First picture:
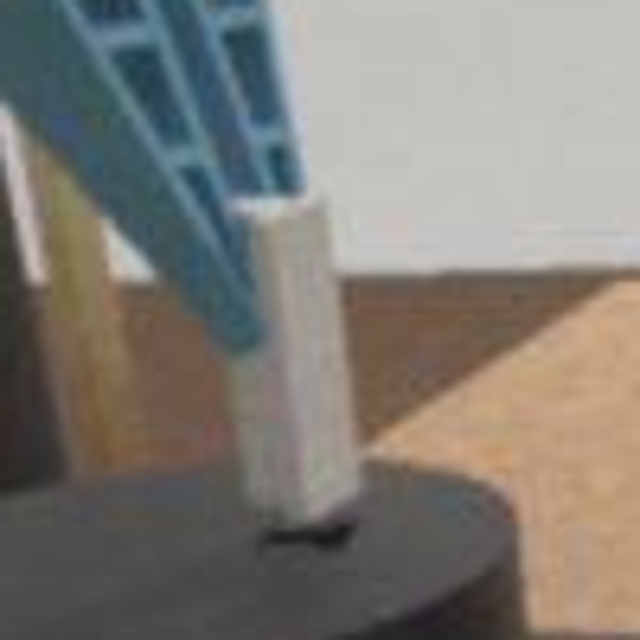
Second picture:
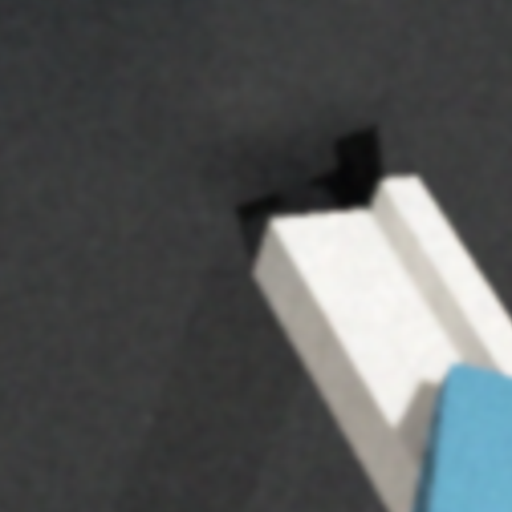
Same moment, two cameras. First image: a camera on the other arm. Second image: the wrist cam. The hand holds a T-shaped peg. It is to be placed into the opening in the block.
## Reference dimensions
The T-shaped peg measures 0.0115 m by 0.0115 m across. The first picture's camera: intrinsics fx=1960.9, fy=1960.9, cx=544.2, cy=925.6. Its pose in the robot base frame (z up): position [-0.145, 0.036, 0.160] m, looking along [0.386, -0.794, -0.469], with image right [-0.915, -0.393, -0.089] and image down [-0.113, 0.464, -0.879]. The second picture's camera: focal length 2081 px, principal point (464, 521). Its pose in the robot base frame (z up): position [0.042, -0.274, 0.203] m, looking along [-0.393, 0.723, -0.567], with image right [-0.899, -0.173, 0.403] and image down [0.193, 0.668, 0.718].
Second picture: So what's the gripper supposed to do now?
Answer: Swing the T-shaped peg's back end 5° towards the camera, pivoting on its leading end. Turn it 23° counterclockwise, as seen from its back end. Shift the T-shaped peg 0.8 mm away from the camera. Then slide it straight in.
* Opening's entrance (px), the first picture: (305, 536)
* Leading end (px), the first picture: (298, 499)
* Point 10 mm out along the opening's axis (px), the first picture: (293, 457)
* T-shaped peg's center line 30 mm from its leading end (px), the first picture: (264, 255)
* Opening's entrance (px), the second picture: (314, 207)
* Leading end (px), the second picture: (329, 240)
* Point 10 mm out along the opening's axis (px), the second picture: (362, 291)
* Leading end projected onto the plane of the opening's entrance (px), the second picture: (308, 202)
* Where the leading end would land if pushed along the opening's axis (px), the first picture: (303, 534)
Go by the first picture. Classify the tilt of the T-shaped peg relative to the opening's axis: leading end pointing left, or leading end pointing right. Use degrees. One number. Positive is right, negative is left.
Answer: -1
